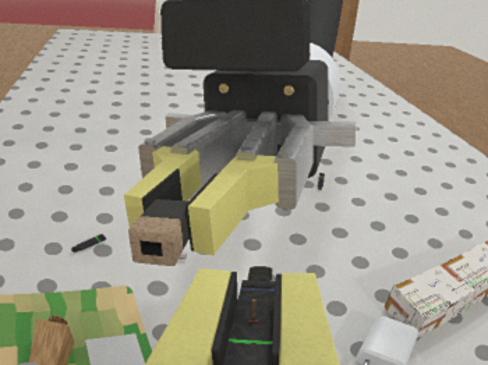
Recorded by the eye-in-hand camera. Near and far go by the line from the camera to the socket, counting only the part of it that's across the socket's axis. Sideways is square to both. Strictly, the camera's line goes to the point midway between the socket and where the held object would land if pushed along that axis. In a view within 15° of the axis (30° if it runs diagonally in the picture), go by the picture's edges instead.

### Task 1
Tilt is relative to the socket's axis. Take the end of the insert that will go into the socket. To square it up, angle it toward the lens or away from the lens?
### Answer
Toward the lens
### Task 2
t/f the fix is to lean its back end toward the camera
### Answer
false
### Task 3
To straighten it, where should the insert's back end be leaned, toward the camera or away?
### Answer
It should be leaned away from the camera.
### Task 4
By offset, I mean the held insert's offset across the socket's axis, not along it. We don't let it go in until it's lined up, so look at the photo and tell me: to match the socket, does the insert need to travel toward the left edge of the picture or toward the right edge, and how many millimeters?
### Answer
Toward the left edge, 27.2 mm
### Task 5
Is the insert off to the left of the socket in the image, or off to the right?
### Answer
It's off to the right.
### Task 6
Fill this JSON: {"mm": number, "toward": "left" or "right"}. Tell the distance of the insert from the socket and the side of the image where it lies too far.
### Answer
{"mm": 27.2, "toward": "right"}
